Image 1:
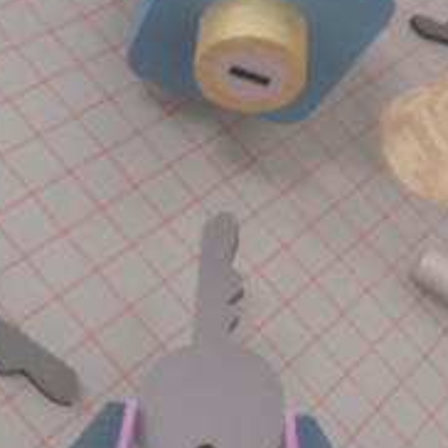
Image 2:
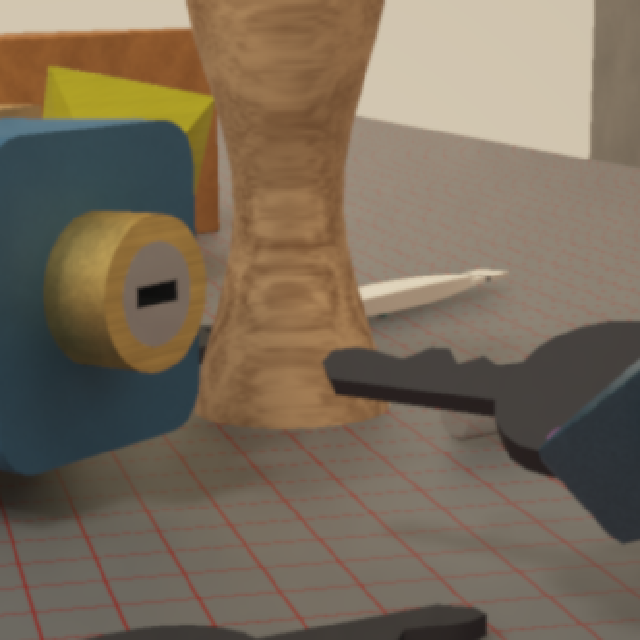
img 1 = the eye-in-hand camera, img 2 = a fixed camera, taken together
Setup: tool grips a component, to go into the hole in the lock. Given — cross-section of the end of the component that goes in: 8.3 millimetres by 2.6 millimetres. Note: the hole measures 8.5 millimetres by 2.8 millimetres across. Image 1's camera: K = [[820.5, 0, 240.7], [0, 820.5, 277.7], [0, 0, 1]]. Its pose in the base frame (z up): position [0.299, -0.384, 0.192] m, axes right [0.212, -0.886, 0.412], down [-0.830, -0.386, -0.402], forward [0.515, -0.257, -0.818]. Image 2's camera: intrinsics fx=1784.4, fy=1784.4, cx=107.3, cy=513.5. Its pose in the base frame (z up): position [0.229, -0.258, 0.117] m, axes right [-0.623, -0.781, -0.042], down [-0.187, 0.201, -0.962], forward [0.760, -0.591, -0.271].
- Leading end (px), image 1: [227, 216]
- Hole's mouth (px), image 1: [249, 76]
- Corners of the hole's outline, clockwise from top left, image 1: [232, 64], [272, 78], [266, 87], [226, 73]
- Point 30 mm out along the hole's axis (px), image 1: [241, 207]
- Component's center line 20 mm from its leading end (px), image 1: [218, 314]
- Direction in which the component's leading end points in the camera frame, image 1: [0.06, -0.89, 0.46]
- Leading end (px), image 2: [329, 364]
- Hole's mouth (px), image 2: [157, 294]
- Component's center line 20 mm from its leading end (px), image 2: [468, 381]
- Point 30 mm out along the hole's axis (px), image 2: [342, 310]
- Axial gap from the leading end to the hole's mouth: 27.9 mm
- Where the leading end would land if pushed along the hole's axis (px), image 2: [159, 344]
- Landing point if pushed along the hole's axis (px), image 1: [235, 97]

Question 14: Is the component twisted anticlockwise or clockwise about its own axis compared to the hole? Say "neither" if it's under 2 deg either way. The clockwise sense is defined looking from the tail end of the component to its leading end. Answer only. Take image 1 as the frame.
Anticlockwise

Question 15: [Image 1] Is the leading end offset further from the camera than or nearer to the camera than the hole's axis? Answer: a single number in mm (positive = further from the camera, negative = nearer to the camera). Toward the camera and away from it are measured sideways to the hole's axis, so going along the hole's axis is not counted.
6.5

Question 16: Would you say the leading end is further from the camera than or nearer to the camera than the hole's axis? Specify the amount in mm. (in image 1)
6.5 mm further

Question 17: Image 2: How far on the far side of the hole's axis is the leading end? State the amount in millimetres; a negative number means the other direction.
1.6
